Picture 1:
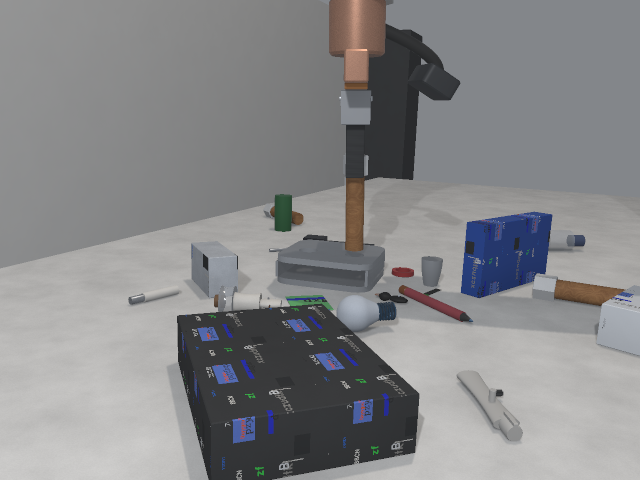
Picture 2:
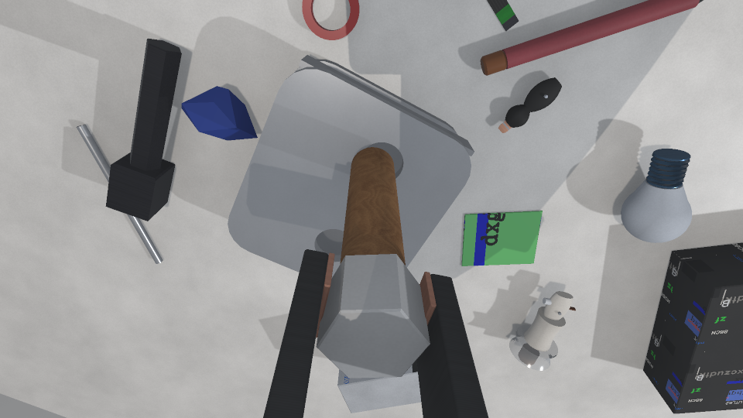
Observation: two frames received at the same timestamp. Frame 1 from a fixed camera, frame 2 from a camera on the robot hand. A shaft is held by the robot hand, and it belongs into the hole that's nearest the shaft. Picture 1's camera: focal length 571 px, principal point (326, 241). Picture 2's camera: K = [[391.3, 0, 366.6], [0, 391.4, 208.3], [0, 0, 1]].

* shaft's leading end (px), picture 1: (354, 249)
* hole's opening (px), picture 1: (354, 254)
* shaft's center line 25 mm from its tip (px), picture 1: (354, 228)
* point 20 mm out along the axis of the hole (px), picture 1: (355, 238)
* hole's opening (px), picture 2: (381, 163)
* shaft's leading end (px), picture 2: (372, 167)
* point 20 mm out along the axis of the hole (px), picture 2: (381, 179)
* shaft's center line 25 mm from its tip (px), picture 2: (372, 191)
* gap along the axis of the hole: 6 mm
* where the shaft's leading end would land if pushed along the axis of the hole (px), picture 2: (372, 162)
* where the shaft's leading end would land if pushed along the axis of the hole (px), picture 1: (353, 254)

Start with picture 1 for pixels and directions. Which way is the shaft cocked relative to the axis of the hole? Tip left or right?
right

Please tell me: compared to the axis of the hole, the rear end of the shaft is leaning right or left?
left

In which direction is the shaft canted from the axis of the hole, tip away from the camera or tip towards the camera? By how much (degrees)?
1° away

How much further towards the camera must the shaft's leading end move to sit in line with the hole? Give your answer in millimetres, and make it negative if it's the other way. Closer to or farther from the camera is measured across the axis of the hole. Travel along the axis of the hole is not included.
4

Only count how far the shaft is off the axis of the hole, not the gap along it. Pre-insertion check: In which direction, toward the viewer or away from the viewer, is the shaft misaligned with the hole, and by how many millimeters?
Away from the viewer, 4 mm
